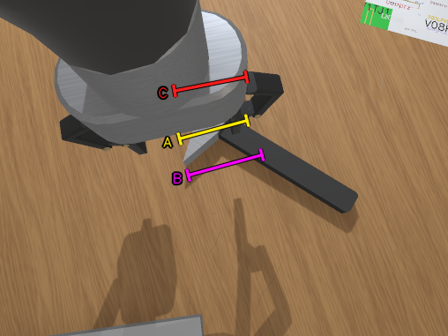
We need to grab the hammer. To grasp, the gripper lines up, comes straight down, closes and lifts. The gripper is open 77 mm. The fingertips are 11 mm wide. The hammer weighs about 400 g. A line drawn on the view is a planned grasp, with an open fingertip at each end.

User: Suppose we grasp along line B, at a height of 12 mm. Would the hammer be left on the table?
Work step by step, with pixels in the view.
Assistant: Open fingertips: (188, 175) and (261, 154)
Way in: a finger hits the hammer at (264, 158).
Answer: Yes.
